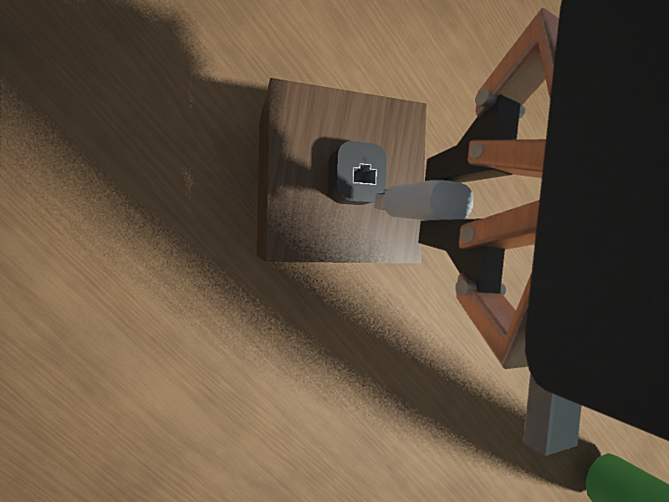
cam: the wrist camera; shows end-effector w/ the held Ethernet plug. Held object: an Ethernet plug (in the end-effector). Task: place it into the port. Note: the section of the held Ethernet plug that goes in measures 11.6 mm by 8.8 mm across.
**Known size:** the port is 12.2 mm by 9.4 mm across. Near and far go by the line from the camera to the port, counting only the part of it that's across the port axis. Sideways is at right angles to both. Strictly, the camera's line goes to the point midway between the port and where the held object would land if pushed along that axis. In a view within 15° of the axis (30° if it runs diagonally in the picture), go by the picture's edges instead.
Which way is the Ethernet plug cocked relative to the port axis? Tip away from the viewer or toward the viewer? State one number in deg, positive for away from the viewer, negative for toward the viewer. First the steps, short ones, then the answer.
If it were straight, the Ethernet plug would be seen about 26° from end-on
It's seen about 25° from end-on
Its rear end leans 26 - 25 = 1° toward the viewer, so its tip points away from the viewer
Final answer: 1
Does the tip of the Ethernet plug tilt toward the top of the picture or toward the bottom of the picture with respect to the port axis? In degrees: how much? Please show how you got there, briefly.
Tip at [386, 202]
30 mm back along its center line: [422, 201]
If it were straight, that would be at [422, 194]
The difference has a component of 6.8 px toward the bottom of the picture
At about 2.74 px/mm, that's 6.8 / 2.74 = 2.5 mm
Its rear end leans asin(2.5 / 30) = 5° that way, so its tip points toward the top of the picture
Final answer: up, 5°
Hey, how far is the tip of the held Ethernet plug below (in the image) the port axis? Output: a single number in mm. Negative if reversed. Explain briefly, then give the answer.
Tip at [386, 202], port at [364, 176]
Gap along the axis ≈ 22.6 mm
Pushed straight in, it lands at [367, 207]
Its miss has a component of 30.5 px toward the bottom of the picture
Scale that way ≈ 1.98 px/mm
Offset = 30.5 / 1.98 = 15.4 mm
Final answer: 15.4
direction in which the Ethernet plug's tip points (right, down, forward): [-0.29, -0.12, 0.95]
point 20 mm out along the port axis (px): [381, 168]
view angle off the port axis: 24°
